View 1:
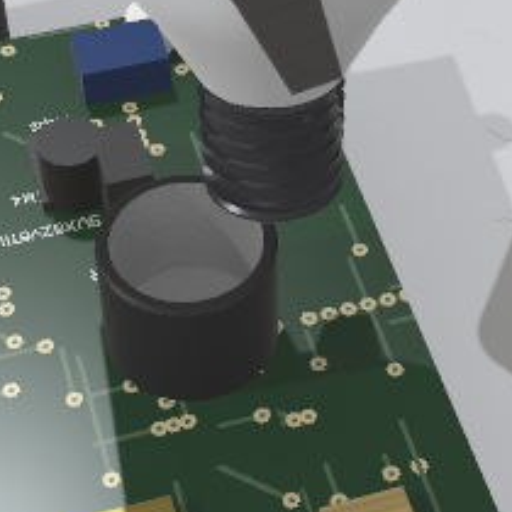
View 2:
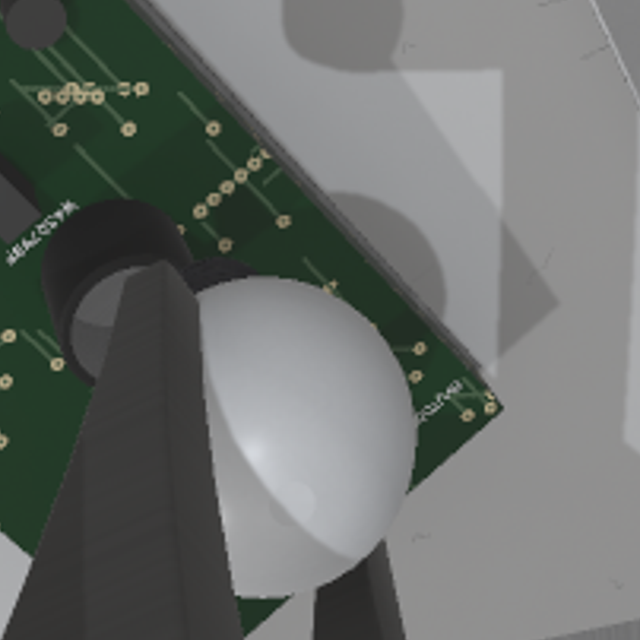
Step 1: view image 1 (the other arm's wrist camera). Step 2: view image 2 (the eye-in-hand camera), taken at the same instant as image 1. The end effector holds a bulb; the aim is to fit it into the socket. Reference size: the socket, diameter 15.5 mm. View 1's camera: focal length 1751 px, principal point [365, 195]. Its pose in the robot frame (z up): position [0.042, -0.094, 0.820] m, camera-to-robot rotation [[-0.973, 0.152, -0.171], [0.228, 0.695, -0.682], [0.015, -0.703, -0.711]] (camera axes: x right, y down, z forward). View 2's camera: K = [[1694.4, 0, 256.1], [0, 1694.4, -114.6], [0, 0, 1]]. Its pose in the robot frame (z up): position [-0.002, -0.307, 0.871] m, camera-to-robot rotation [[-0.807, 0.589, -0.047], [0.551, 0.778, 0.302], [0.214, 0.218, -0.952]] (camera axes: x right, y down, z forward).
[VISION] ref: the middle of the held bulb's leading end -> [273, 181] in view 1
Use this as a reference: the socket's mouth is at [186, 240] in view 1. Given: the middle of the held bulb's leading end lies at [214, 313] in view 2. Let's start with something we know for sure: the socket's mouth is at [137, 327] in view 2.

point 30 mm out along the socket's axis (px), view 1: [172, 23]
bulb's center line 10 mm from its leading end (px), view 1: [271, 98]
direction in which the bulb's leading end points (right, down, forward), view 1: [-0.01, 0.78, 0.63]
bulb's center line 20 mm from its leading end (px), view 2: [244, 385]
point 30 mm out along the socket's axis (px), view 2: [195, 480]
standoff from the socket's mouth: 7.3 mm
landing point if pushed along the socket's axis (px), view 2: [200, 282]
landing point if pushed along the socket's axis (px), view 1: [273, 228]
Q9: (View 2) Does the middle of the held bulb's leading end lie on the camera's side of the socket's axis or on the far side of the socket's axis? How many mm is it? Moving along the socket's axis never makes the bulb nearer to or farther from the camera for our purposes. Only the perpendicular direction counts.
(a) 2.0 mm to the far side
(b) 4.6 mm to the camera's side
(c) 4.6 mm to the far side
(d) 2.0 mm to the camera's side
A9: d
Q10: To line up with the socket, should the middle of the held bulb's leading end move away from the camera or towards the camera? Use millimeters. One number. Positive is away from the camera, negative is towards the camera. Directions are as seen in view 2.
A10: 2.0
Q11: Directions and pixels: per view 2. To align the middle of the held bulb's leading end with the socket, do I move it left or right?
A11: left
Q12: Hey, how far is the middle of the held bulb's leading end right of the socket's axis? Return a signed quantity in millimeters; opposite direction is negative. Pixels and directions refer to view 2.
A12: 8.7
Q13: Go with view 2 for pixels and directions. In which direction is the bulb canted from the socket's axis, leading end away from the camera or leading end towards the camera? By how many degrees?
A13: 10° away
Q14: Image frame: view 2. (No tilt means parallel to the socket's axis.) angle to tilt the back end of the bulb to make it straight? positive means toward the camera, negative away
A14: -10°
